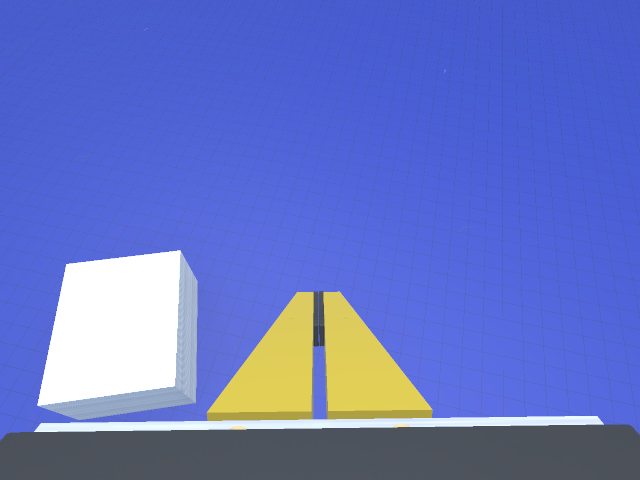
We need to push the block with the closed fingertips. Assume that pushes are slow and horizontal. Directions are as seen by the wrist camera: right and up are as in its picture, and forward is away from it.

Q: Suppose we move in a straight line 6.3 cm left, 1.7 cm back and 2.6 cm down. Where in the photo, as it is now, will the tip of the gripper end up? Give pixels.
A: (135, 384)

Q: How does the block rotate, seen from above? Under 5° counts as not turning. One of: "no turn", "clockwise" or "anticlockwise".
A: clockwise

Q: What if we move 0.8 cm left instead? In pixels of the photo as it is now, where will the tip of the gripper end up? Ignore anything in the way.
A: (297, 300)
